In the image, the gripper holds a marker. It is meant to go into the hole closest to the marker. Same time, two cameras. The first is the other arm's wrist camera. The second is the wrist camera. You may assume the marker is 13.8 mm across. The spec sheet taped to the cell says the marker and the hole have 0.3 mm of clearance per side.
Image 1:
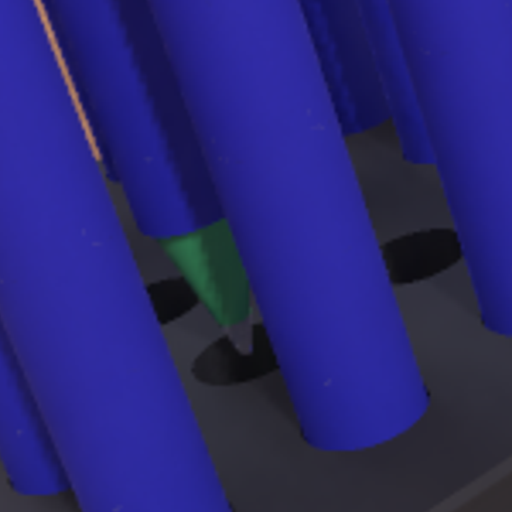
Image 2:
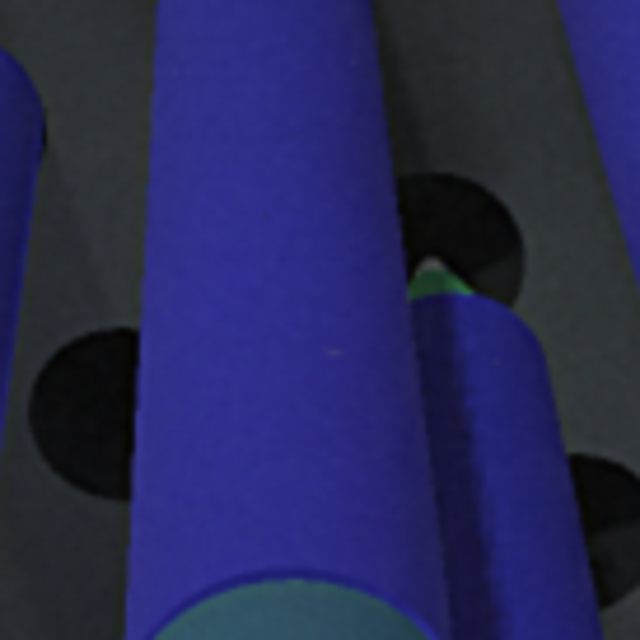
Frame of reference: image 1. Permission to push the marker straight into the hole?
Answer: Yes. It's lined up and straight, so guide it straight in.
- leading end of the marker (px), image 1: (246, 351)
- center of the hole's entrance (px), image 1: (248, 352)
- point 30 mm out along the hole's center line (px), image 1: (166, 127)
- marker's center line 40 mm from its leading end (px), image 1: (135, 46)
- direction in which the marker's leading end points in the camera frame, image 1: [0.31, 0.88, 0.36]
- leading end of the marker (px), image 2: (430, 267)
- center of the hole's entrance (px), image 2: (427, 266)
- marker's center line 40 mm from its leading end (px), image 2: (467, 538)
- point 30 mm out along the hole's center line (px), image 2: (455, 460)
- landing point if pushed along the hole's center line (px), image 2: (430, 266)
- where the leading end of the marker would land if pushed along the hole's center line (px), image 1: (246, 353)
